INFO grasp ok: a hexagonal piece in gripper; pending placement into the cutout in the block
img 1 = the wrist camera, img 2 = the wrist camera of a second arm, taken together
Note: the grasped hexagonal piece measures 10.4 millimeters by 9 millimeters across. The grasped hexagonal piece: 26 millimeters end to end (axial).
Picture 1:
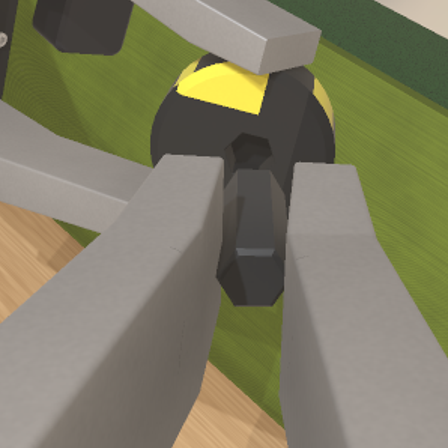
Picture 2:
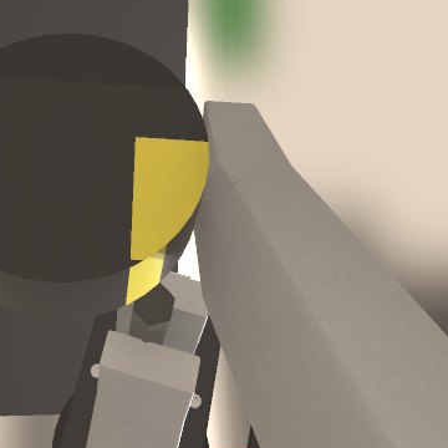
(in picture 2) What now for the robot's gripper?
Tilt the hexagonal piece's back end 6° towards the camera, pivoting on its tip. Roll it 12° clockwise, as seen from its back end. Move the hexagonal piece 19 mm left and 2 mm towards the camera. Then slide it straight in.
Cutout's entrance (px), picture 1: [249, 156]
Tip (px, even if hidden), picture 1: [252, 192]
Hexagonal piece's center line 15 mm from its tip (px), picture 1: [253, 238]
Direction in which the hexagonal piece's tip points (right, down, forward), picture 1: [-0.06, -0.31, 0.95]
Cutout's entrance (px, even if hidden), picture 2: [69, 181]
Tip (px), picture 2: [154, 302]
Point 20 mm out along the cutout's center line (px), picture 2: [71, 233]
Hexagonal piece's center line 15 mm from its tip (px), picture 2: [150, 318]
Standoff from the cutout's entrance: 57 mm
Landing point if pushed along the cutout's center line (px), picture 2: [177, 180]
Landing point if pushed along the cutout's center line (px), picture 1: [275, 84]
